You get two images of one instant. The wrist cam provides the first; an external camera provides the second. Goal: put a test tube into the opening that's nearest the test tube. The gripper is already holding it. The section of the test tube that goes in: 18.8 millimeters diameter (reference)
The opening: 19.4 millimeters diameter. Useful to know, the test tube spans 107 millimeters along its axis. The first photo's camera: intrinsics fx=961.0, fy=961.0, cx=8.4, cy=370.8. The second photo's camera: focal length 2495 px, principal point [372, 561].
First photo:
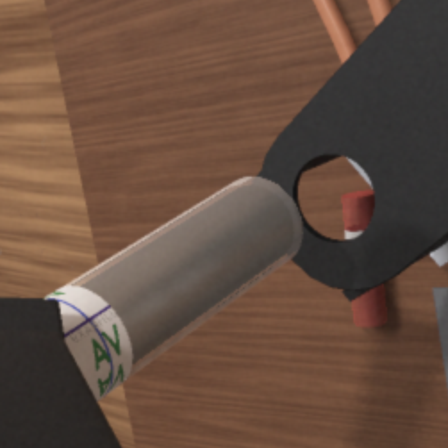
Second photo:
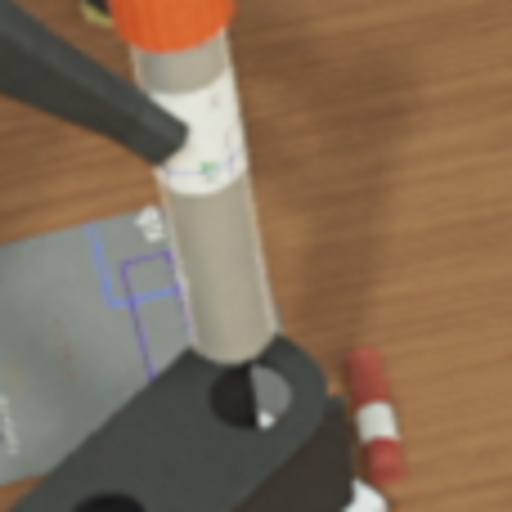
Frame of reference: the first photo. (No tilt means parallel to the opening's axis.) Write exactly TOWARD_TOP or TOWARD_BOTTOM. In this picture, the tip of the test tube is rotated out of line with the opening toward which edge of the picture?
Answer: TOWARD_TOP
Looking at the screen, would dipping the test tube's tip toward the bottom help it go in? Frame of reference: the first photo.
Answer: Yes
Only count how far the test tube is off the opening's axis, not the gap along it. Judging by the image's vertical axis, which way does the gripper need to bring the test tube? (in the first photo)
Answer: Down
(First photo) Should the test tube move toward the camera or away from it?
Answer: away
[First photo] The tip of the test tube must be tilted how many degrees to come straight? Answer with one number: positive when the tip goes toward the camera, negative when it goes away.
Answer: -3°
